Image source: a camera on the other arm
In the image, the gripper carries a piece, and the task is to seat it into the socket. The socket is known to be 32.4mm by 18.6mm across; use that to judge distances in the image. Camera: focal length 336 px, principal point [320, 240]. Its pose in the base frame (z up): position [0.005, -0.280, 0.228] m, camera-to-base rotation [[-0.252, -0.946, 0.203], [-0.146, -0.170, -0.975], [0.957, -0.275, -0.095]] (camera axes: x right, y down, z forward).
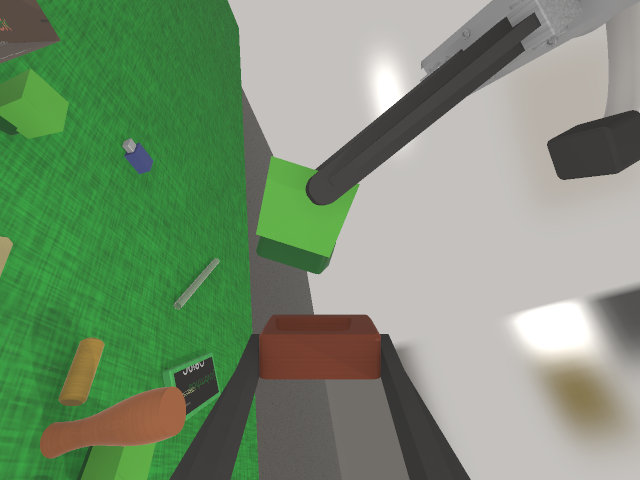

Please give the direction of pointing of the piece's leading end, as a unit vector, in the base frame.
[-0.79, -0.26, -0.56]
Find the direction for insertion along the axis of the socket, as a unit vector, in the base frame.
[-0.94, -0.20, -0.28]
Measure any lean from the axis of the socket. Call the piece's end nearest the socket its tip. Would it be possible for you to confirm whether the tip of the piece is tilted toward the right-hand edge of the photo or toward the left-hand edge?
It is tilted toward the left-hand edge.
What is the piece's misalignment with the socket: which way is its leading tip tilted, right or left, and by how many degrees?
Left, 17 degrees
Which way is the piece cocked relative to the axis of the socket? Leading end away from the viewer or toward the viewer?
away
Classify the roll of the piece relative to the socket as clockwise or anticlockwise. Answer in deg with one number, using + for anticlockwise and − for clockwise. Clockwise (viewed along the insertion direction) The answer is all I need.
-1
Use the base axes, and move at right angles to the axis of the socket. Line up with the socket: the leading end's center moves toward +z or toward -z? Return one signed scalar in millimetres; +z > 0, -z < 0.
9
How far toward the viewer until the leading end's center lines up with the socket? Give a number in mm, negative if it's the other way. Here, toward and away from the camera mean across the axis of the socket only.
5
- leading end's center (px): [290, 260]
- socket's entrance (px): [313, 323]
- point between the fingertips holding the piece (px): [298, 203]
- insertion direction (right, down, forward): [0.00, 1.00, 0.03]
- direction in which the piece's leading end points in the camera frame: [-0.30, 0.94, 0.15]
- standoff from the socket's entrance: 25 mm
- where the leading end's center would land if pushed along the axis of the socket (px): [290, 320]
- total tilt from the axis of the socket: 19°
